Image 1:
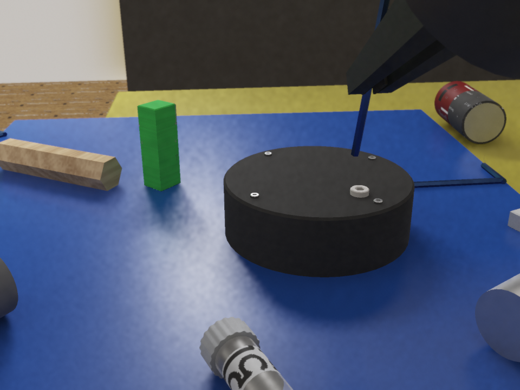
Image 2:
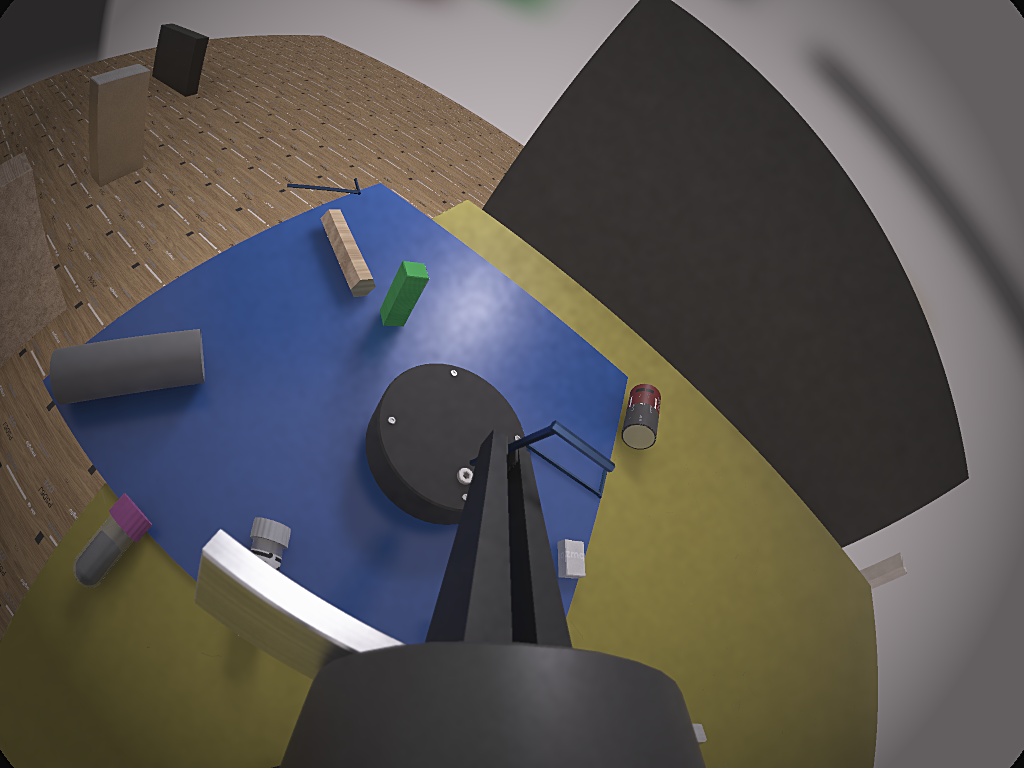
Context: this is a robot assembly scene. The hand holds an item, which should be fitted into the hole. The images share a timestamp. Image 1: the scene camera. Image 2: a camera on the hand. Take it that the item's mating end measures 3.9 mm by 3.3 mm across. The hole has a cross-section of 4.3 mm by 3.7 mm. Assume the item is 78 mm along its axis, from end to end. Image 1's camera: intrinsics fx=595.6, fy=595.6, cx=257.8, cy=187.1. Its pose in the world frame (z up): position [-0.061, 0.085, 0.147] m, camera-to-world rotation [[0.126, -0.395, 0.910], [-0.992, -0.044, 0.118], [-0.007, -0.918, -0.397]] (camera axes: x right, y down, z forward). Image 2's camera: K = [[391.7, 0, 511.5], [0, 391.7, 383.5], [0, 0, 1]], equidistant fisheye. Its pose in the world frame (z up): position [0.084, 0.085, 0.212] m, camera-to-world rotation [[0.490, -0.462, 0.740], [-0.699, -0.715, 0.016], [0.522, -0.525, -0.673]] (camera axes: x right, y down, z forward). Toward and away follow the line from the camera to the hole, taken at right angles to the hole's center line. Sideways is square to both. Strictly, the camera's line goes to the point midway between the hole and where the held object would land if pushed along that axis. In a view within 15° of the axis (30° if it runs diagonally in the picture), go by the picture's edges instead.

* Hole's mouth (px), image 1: [359, 188]
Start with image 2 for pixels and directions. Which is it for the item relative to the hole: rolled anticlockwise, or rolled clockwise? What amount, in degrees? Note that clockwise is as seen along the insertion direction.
Unclear from this view: probably between 8.0° anticlockwise and 49.0° anticlockwise. I'd look again from closer, or from another side.
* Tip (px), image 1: [354, 154]
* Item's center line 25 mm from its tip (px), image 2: [493, 454]
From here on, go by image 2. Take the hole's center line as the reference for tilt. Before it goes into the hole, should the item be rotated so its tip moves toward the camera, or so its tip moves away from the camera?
It should be rotated so its tip moves toward the camera.
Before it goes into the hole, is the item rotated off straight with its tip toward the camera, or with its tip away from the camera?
It's rotated with its tip away from the camera.
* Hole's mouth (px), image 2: [466, 475]
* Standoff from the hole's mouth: 1.86 cm
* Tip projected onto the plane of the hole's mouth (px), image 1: [352, 191]
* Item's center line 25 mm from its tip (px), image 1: [364, 107]
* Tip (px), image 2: [472, 462]
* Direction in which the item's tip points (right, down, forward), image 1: [-0.06, 0.79, 0.61]
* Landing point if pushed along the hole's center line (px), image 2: [457, 475]
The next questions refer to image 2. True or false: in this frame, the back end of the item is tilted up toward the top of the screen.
False
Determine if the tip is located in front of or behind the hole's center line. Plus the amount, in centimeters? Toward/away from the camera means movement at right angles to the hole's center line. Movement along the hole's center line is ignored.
0.49 cm in front
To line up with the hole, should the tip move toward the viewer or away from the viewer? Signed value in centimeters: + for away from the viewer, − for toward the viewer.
0.49
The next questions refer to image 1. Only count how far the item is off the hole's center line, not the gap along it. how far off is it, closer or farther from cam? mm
closer, 4.7 mm
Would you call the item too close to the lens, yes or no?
Yes
